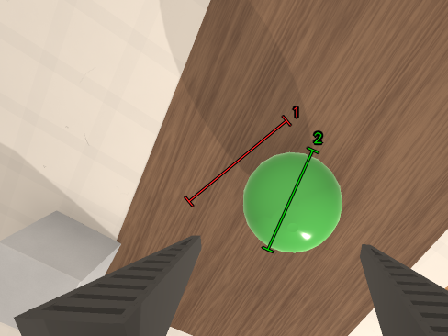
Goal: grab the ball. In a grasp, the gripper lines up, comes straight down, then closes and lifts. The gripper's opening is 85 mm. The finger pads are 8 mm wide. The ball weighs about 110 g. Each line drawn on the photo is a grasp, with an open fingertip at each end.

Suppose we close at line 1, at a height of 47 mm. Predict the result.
The fingers miss it, and close on air.
